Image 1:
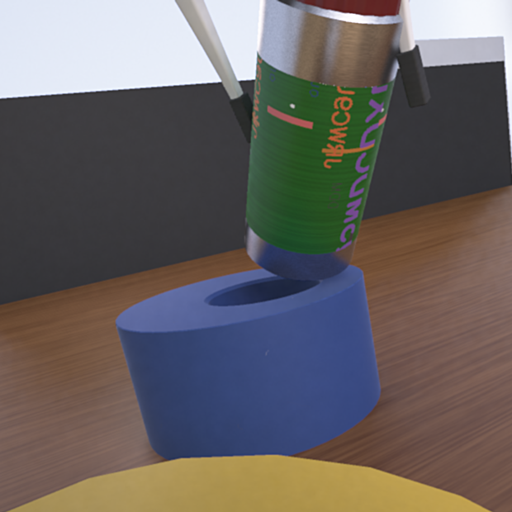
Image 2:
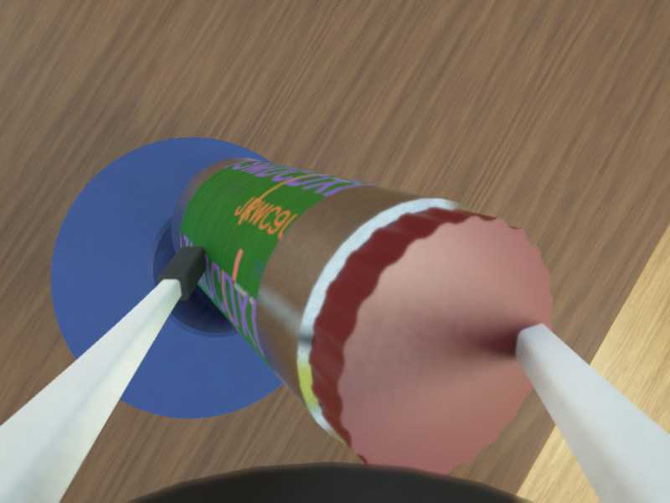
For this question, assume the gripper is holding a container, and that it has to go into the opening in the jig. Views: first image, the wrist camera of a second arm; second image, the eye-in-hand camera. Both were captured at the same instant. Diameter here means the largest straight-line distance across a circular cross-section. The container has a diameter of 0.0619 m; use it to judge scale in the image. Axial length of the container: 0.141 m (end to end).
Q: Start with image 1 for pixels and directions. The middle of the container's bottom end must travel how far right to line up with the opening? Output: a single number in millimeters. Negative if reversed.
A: -24
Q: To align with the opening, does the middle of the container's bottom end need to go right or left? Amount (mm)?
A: Left, 24 mm
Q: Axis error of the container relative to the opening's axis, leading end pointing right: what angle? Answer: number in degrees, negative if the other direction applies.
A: -14
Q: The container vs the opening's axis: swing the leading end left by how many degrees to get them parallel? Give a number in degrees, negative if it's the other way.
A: -14
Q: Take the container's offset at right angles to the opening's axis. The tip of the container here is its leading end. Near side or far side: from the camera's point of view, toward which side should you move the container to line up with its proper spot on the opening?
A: Near side
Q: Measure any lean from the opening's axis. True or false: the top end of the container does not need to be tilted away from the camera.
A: False
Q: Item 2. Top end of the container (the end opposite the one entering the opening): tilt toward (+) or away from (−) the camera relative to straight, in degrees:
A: 30°
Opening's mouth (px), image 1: (264, 288)
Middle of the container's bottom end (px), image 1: (298, 248)
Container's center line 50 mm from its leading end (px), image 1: (311, 168)
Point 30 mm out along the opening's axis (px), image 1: (253, 235)
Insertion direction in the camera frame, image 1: [0.16, 0.95, 0.26]
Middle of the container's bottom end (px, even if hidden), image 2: (240, 226)
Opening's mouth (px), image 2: (216, 268)
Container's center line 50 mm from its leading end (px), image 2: (284, 252)
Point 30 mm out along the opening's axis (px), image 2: (199, 269)
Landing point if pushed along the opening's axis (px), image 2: (246, 228)
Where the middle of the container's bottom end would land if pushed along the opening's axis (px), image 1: (304, 278)
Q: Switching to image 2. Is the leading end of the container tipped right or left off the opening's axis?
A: Left
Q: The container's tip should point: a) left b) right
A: b
